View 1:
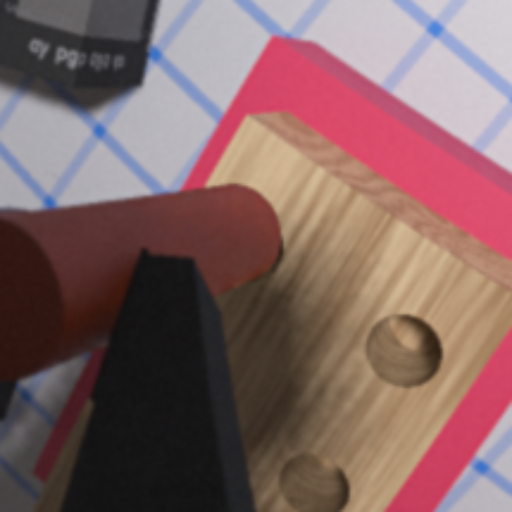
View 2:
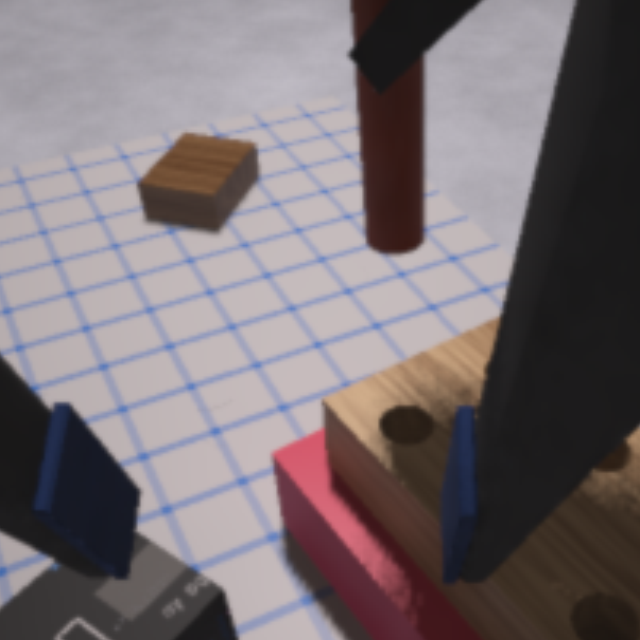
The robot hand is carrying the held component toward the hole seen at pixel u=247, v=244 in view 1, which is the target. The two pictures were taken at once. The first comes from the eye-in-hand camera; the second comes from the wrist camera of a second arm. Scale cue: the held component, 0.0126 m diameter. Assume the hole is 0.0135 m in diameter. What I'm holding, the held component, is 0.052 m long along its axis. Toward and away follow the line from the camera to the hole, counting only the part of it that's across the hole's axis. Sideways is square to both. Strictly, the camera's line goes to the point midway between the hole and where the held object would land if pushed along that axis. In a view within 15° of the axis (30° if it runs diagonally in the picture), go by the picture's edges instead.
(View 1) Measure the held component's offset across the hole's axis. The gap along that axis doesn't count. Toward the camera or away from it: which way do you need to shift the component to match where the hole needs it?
Away

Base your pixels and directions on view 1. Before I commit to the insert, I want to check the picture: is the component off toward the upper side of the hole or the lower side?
It's off toward the upper side in the picture.

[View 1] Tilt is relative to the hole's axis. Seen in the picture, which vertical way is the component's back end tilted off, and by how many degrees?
Up, 3°

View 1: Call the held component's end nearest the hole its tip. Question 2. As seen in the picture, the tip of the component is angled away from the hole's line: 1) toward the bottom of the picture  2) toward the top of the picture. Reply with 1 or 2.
1
